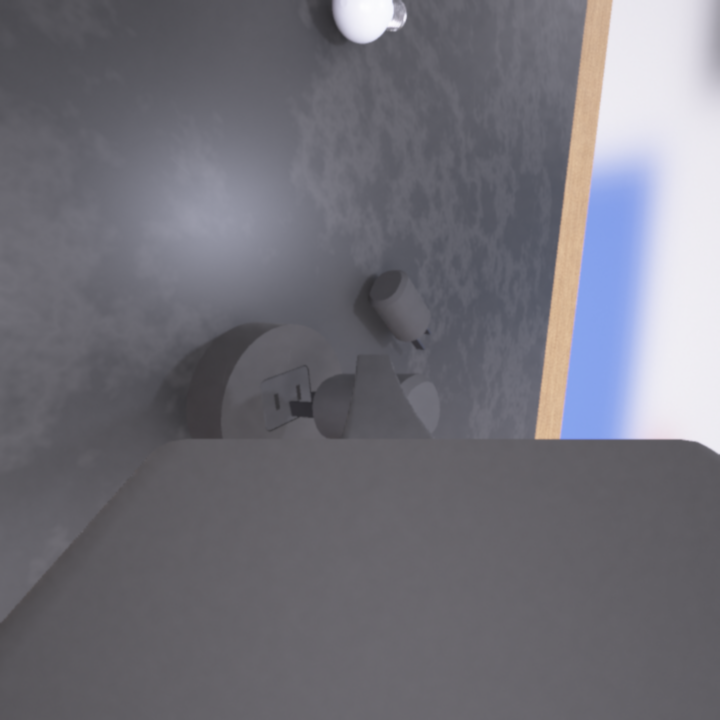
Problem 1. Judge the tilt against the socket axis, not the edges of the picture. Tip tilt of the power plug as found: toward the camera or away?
As found, the tip is tilted 3° away from the camera.

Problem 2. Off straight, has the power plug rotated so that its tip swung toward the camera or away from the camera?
Away from the camera

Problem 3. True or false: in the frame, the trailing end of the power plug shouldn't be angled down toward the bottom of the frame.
False

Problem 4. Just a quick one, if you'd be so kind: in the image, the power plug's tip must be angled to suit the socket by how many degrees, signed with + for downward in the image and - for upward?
-6°

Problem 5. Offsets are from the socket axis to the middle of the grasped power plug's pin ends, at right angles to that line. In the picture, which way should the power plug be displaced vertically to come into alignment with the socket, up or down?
Up

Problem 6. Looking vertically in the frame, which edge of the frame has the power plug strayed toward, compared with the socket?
The bottom edge

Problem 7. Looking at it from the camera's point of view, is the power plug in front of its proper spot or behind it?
behind

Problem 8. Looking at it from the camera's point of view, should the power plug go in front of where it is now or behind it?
front

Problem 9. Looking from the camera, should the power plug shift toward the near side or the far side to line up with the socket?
Near side
